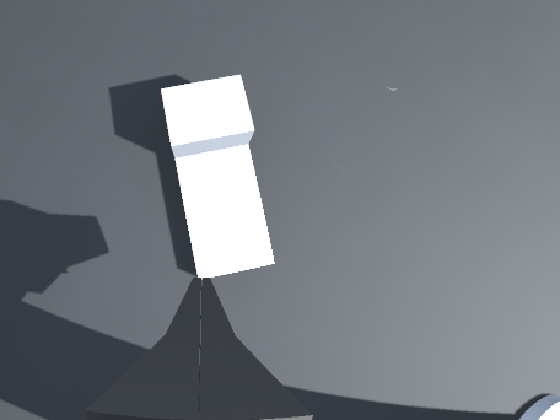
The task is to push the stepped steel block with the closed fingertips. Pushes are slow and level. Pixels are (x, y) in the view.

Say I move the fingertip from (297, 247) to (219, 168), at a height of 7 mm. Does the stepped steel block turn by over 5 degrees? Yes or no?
Yes
